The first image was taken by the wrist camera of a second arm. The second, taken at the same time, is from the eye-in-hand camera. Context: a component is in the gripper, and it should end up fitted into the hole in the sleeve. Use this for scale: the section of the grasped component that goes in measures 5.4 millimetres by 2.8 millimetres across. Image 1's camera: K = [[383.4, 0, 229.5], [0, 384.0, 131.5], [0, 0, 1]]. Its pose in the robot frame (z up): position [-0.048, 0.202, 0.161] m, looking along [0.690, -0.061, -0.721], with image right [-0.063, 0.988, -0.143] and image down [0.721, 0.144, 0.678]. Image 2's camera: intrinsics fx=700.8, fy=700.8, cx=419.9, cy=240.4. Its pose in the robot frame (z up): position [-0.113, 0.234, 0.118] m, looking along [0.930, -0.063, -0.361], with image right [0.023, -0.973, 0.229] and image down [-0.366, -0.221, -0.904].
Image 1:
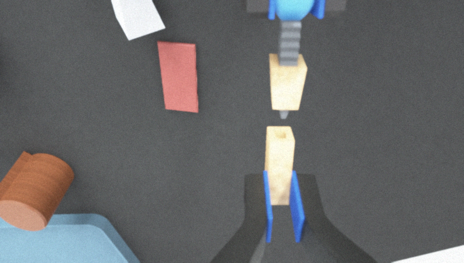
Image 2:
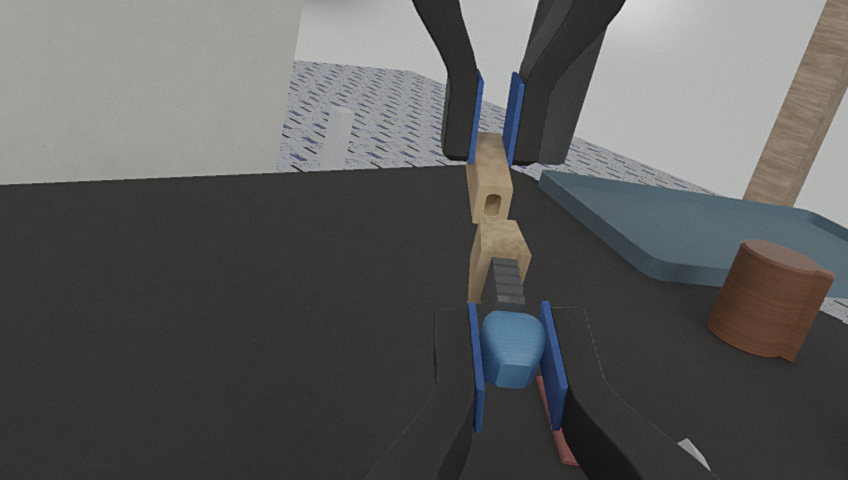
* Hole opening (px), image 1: (280, 133)
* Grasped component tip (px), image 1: (283, 116)
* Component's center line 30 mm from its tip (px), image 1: (290, 18)
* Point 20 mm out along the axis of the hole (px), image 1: (284, 73)
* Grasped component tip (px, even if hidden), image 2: (490, 224)
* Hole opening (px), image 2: (492, 205)
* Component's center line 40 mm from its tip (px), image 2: (511, 364)
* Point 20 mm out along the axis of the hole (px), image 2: (501, 263)
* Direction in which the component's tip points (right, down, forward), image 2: [-0.01, -0.62, 0.79]
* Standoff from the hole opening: 5 mm
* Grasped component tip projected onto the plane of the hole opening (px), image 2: (488, 210)
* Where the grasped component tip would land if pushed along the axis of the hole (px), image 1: (282, 131)

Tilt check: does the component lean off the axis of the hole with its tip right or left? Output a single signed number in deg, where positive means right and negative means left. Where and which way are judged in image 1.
0

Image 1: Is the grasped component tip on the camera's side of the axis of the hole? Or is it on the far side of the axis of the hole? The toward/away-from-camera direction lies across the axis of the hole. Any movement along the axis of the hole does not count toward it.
Far side

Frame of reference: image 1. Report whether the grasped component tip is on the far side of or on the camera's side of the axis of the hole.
Far side

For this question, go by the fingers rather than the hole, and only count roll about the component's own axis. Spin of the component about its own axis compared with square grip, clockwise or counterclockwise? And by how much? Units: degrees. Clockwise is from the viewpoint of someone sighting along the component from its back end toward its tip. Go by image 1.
Clockwise, 9°

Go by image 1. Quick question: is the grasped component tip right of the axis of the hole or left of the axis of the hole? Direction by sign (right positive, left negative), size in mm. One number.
0
